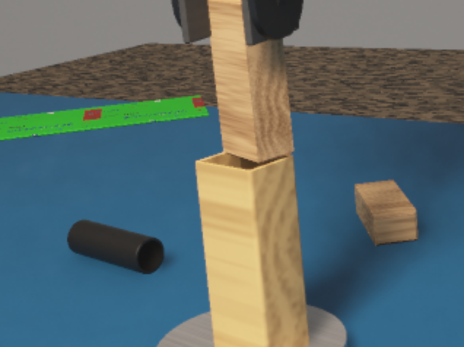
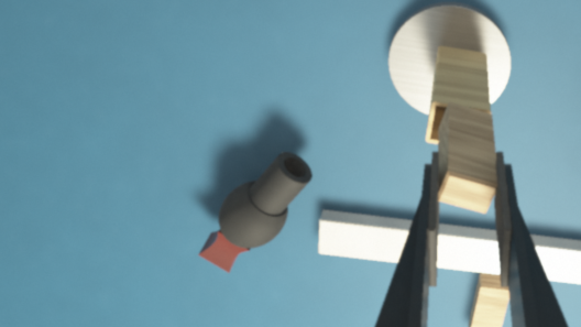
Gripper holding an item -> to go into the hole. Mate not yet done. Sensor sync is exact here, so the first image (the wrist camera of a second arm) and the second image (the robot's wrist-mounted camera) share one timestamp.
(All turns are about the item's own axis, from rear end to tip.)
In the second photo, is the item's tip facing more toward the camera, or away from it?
away
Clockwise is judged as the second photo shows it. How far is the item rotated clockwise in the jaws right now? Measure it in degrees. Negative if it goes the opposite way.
19
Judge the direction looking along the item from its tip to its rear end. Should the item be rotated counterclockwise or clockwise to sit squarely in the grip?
clockwise
